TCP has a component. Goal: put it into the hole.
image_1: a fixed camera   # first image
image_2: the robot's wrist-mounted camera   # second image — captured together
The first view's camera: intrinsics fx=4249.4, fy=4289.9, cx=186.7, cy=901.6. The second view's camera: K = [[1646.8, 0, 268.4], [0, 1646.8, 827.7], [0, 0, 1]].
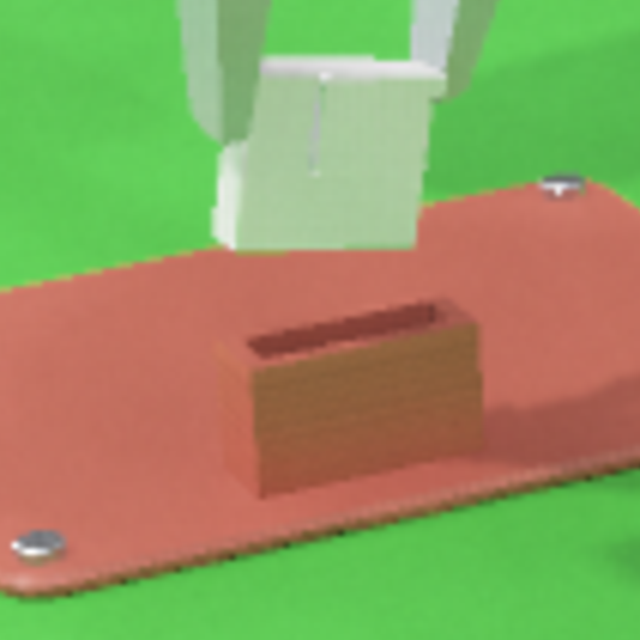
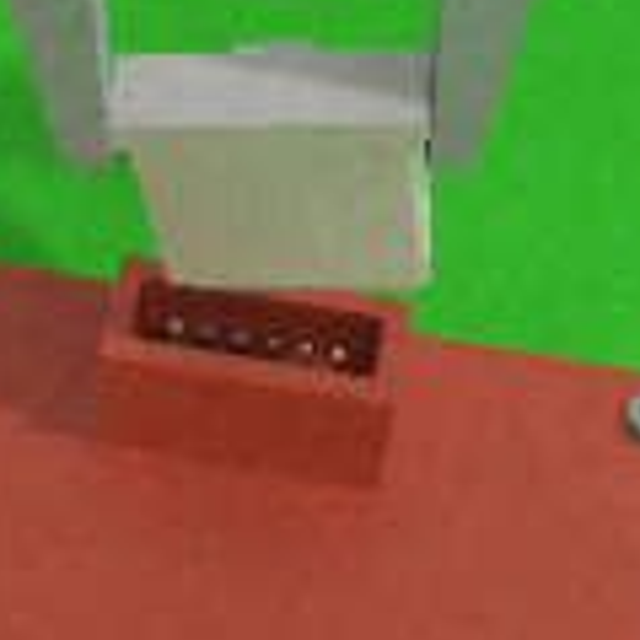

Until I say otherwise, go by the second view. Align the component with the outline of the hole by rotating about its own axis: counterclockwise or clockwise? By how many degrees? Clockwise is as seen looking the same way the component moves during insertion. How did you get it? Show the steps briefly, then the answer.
Across its lower end, its midline runs from (173, 259) to (429, 259)
Matched to the hole, that would run from (174, 254) to (428, 264)
So it's rolled about 3° counterclockwise
Answer: clockwise, 3°

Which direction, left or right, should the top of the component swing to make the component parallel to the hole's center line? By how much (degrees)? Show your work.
Lower end at (299, 259)
10 mm back along its center line: (279, 157)
If it were straight, that would be at (310, 158)
The difference has a component of 30.6 px left
At about 15.7 px/mm, that's 30.6 / 15.7 = 1.9 mm
Its top leans asin(1.9 / 10) = 11° that way, so its lower end points right
Answer: right, 11°

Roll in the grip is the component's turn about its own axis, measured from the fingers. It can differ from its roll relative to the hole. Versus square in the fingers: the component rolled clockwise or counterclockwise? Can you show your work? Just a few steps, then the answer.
Across its lower end, its midline runs from (173, 259) to (429, 259)
Square in the fingers, that would run from (172, 271) to (429, 246)
So it's rolled about 7° clockwise
Answer: clockwise

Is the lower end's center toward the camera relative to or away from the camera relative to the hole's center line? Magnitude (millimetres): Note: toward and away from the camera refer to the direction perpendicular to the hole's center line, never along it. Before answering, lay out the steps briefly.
The second view: lower end at (299, 259), hole at (257, 327)
The first view: lower end at (313, 243), hole at (346, 329)
Let g be the gap along the axis, d the offset away from the second view's camera, and s the offset to the right in the second view
s ≈ 2.6 mm
In the second view it looks 4.7 mm out along the axis: 0.58 g + 0.82 d - 0.01 s = 4.7
In the first view it looks 7.7 mm out along the axis: 0.93 g - 0.33 d - 0.16 s = 7.7
Solving: g = 8.6 mm, d = -0.3 mm
Answer: toward, 0.3 mm

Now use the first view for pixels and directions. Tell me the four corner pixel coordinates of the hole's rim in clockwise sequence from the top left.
(240, 339), (428, 300), (452, 319), (262, 359)

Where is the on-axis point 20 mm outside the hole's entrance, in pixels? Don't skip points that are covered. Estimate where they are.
(333, 115)

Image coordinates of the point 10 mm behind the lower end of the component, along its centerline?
(326, 133)

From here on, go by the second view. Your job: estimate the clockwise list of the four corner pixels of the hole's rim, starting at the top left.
(142, 276), (385, 317), (375, 379), (128, 337)

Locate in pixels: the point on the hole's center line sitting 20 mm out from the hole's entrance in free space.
(271, 136)

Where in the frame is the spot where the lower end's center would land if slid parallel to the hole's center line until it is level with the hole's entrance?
(291, 333)

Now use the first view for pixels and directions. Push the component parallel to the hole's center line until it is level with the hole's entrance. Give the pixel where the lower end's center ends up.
(319, 335)

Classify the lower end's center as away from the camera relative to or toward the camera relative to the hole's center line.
toward

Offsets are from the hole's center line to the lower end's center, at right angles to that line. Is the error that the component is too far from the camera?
No
